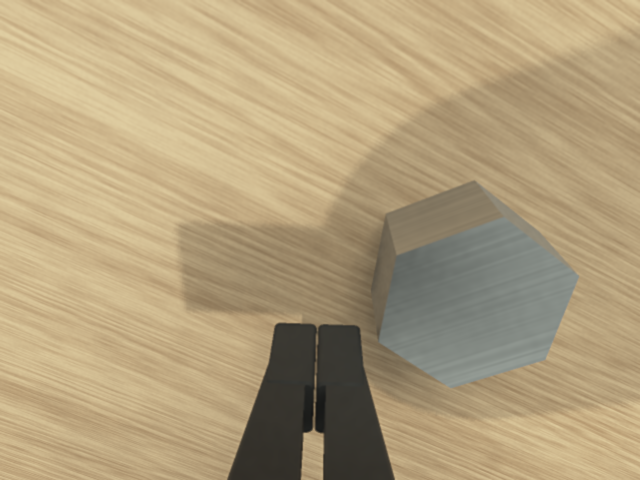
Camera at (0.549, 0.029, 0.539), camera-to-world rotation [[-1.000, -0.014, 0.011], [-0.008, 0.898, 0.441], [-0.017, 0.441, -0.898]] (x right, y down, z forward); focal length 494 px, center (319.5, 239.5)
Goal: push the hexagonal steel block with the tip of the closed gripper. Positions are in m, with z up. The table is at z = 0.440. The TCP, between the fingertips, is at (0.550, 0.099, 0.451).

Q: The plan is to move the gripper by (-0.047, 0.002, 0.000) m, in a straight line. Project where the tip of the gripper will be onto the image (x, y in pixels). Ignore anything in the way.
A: (526, 359)

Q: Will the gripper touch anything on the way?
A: Yes
